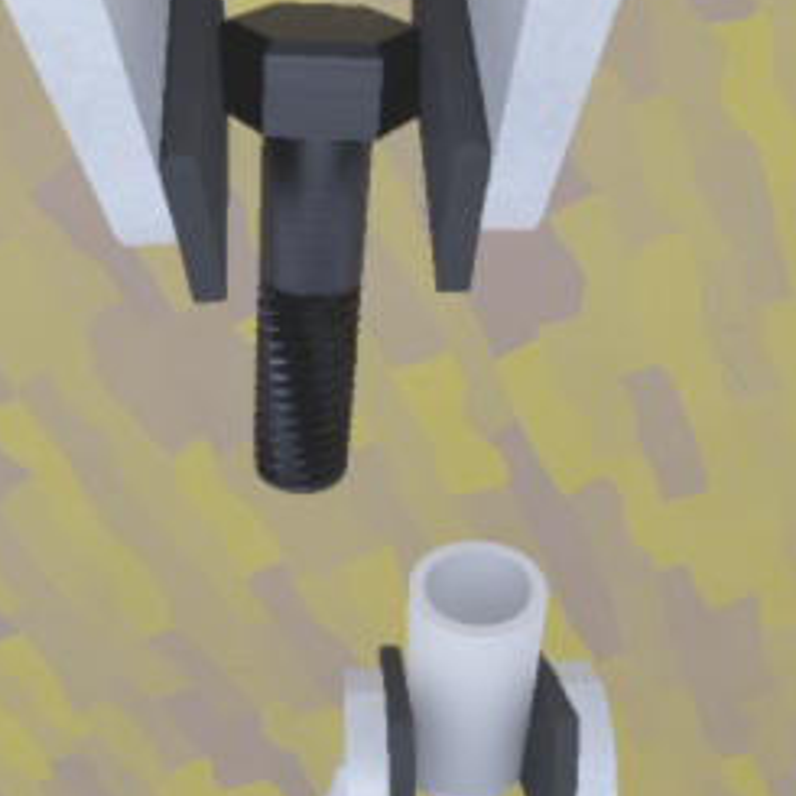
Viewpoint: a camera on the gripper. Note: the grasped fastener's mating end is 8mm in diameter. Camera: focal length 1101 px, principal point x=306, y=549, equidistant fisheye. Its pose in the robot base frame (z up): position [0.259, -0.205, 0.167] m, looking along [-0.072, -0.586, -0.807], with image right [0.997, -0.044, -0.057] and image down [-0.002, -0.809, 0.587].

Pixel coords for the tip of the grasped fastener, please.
x=300, y=467

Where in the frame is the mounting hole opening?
x=478, y=587

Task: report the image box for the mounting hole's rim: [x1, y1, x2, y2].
[424, 551, 532, 625]

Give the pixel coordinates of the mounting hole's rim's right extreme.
x=532, y=587

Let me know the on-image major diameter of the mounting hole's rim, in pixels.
108

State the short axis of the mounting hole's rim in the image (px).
74

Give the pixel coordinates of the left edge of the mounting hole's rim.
x=424, y=586

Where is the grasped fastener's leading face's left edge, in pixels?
x=254, y=463

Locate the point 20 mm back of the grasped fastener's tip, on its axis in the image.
x=311, y=248

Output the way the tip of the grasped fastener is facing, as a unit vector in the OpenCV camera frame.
[-0.04, 0.75, 0.66]

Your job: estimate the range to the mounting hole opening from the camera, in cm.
9.5 cm

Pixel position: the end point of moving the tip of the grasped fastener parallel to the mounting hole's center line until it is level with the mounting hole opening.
x=306, y=557

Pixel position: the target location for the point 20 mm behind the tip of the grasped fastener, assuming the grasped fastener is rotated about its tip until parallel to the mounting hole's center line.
x=286, y=249

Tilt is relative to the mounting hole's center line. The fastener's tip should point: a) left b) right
b

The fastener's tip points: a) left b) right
a

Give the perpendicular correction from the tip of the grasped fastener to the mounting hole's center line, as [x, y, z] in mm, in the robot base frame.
[15.0, -0.4, 3.9]

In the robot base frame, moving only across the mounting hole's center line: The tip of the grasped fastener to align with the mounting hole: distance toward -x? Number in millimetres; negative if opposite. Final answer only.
-15.0

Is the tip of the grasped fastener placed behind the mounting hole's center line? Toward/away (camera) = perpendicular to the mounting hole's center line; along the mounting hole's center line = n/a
Yes

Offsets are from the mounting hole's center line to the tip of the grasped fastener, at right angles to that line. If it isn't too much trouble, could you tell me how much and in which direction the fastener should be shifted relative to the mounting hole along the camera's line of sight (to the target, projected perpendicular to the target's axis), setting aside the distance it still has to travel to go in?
3.8 mm toward the camera

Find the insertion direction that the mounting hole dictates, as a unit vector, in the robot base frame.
[0.00, -1.00, -0.10]

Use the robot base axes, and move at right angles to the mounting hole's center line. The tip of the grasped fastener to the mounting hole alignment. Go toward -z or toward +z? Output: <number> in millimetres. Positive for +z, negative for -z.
+3.9

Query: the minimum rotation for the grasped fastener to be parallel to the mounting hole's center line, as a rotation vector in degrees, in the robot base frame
[1, -1, 5]
